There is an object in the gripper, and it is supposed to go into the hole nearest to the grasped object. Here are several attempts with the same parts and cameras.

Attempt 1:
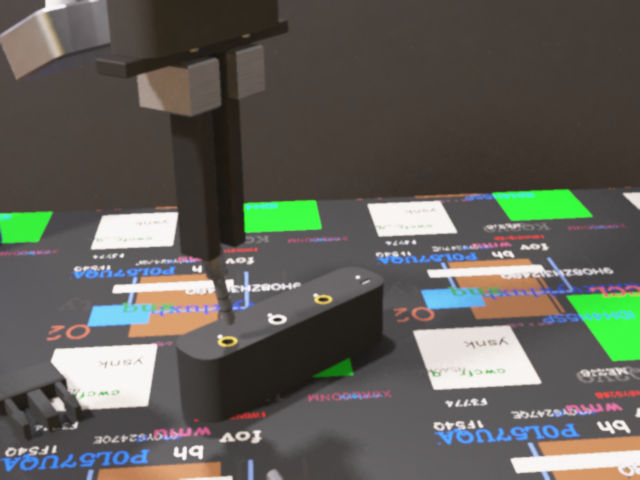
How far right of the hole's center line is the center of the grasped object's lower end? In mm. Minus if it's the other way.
1.7
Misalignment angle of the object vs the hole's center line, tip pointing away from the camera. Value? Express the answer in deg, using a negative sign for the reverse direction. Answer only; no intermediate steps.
9
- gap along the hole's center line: 10.1 mm

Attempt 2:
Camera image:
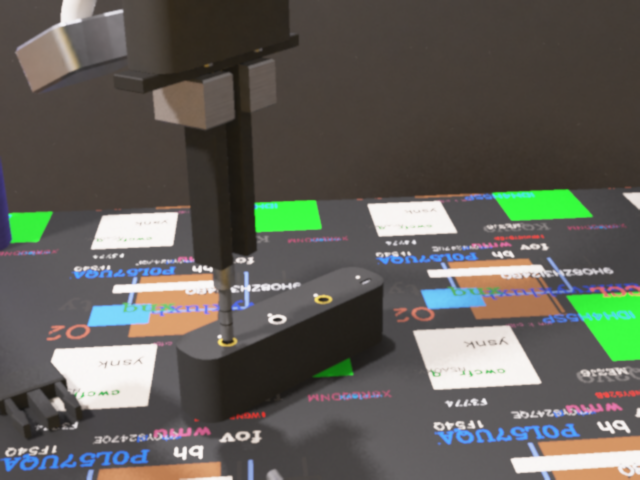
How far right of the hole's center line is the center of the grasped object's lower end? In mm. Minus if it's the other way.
0.0
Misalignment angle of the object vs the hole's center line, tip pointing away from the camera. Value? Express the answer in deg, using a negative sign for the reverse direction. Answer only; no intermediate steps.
0
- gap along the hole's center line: 1.4 mm

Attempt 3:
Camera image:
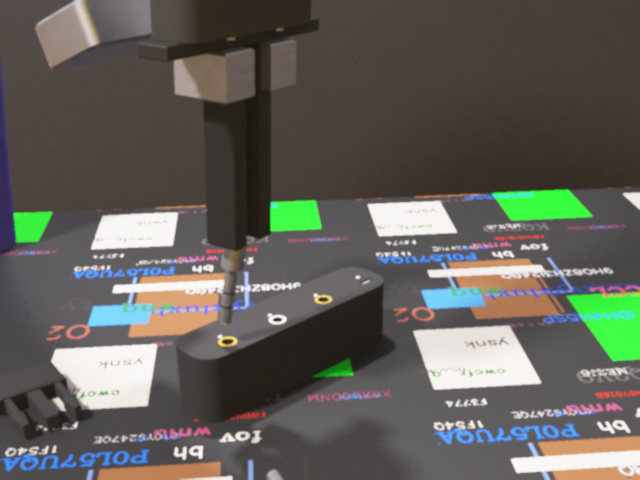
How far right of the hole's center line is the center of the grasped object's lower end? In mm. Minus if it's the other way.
-0.8
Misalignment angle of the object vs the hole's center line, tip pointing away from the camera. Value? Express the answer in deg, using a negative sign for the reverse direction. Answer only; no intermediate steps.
-1
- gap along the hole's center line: 11.5 mm

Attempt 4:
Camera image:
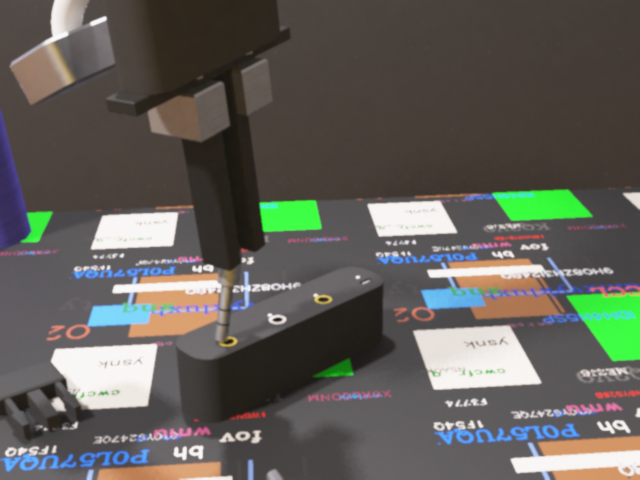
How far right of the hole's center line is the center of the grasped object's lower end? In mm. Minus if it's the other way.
-3.2
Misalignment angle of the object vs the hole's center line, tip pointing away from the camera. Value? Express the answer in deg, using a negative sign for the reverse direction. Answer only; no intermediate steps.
-10
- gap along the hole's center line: 0.7 mm

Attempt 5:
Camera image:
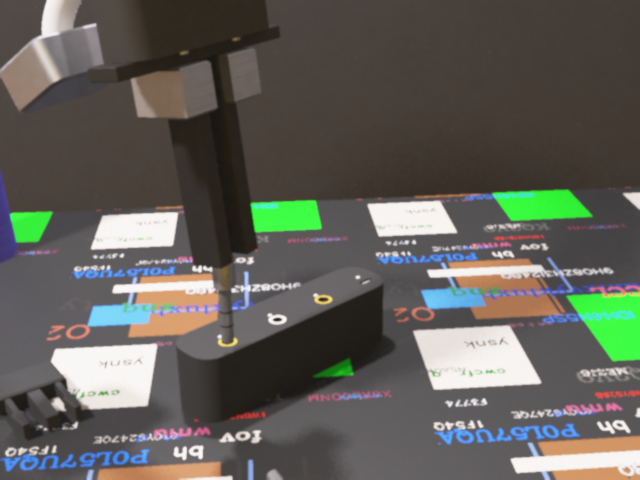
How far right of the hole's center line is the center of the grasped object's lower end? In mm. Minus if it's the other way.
0.1
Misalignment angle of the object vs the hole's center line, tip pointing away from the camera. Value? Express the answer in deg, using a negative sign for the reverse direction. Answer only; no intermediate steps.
0
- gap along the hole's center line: 6.3 mm

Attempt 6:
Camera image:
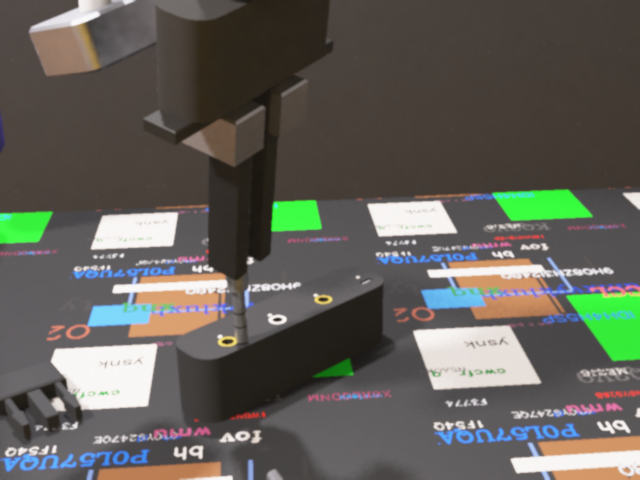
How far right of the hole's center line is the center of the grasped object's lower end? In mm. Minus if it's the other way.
7.0
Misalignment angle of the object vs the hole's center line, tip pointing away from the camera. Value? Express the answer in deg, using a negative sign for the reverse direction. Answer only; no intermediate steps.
1
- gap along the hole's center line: 0.7 mm

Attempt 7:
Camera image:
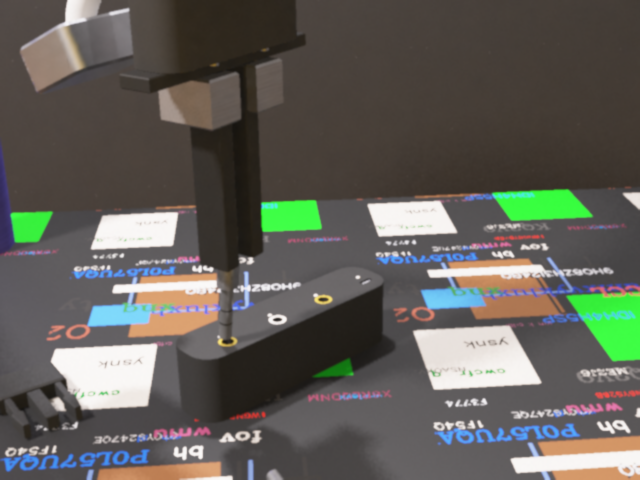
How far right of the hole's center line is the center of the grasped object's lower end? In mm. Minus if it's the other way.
-1.0
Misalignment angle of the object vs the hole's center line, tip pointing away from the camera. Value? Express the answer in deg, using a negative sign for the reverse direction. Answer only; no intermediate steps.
4
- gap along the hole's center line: 3.0 mm

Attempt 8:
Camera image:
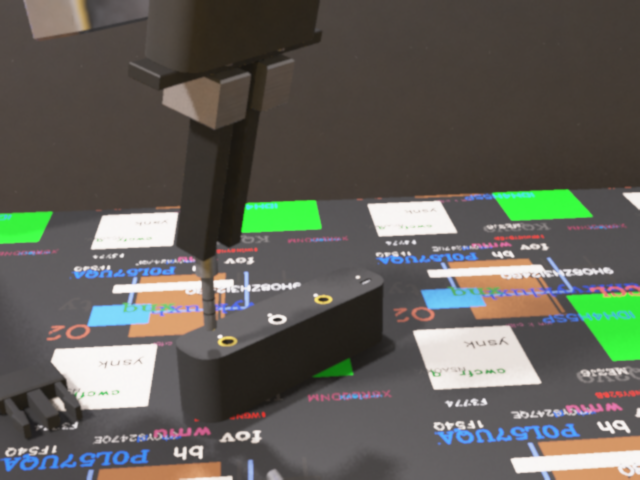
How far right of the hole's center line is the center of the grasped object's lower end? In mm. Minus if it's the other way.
-7.9
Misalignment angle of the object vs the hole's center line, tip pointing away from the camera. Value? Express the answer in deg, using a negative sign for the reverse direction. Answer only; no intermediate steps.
0
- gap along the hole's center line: 10.7 mm
